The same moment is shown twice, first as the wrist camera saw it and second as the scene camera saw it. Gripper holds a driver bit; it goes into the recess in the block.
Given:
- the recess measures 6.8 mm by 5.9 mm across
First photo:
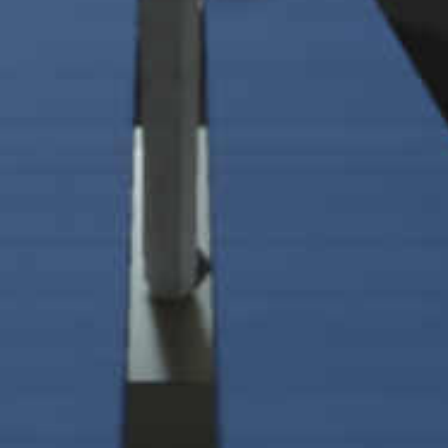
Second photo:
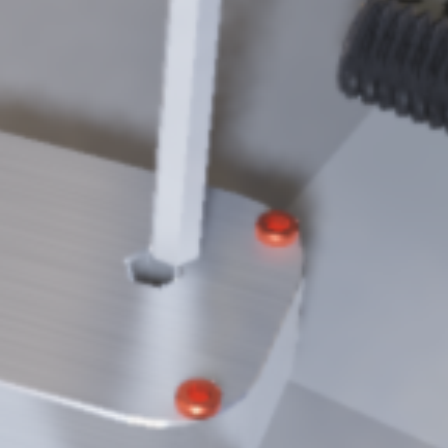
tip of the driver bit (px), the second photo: (174, 251)
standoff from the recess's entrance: 0.6 mm
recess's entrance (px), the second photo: (154, 266)
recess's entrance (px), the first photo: (182, 266)
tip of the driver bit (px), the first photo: (169, 282)

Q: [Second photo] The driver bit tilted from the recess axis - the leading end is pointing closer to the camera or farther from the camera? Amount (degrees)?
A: 0 degrees

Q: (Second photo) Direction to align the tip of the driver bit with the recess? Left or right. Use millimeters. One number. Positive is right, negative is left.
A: -2.3

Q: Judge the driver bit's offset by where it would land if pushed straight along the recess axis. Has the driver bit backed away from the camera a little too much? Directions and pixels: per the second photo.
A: Yes

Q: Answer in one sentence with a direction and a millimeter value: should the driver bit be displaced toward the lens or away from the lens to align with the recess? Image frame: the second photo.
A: It should be displaced 2.5 mm toward the lens.
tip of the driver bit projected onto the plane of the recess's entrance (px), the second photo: (174, 254)
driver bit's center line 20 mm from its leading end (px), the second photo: (184, 129)
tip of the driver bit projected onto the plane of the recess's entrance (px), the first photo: (169, 286)
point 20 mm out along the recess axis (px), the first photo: (182, 140)
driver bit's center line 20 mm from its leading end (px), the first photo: (169, 155)

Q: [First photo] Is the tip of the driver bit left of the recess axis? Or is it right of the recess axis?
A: left

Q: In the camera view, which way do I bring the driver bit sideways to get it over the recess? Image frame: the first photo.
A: To the right
